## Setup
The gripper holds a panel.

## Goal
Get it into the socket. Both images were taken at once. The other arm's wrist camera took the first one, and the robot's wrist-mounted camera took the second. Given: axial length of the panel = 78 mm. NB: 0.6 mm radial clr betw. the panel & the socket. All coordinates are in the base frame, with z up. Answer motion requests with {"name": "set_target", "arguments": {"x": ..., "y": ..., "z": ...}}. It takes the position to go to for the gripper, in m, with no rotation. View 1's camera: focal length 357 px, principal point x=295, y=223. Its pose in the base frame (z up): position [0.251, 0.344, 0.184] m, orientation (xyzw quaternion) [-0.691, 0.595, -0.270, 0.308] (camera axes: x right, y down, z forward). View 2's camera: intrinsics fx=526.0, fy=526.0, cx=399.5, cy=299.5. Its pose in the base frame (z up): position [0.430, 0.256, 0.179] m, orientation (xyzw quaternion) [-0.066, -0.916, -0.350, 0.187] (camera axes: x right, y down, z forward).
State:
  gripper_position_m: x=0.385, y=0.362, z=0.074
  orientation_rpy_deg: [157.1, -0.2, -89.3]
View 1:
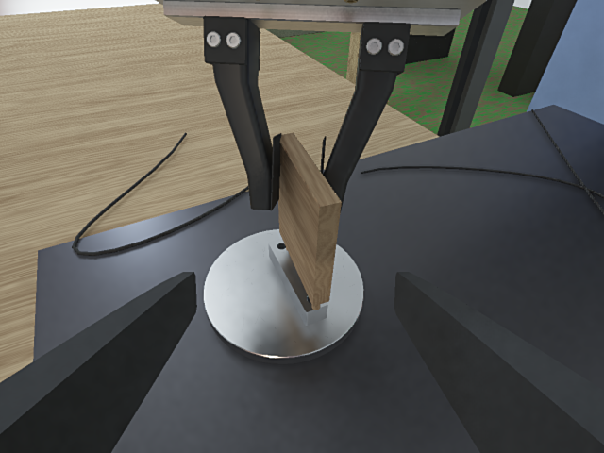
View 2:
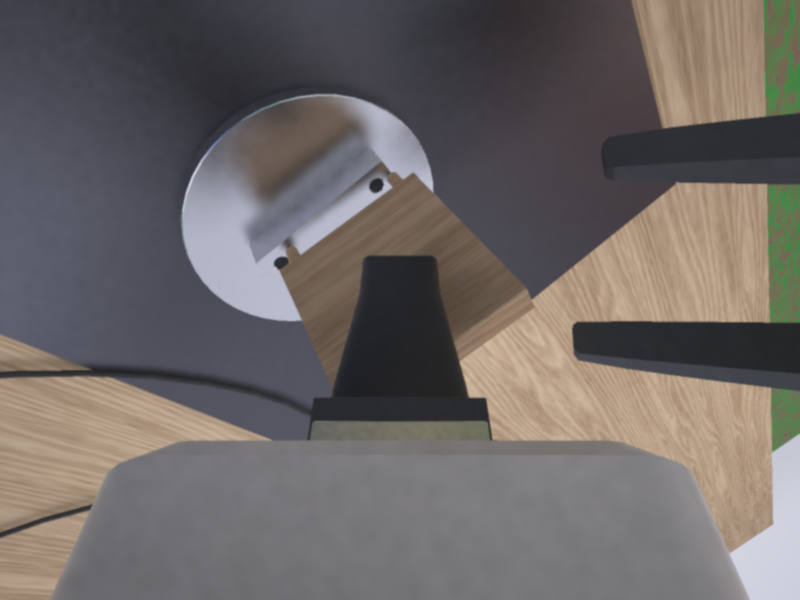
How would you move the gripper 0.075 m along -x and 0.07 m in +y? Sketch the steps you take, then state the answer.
Now at x=0.385, y=0.362, z=0.074
Move by x=-0.075, y=0.070, z=0.000
x: 0.385 - 0.075 = 0.310
y: 0.362 + 0.070 = 0.432
z: 0.074 + 0.000 = 0.074
So: {"name": "set_target", "arguments": {"x": 0.310, "y": 0.432, "z": 0.074}}
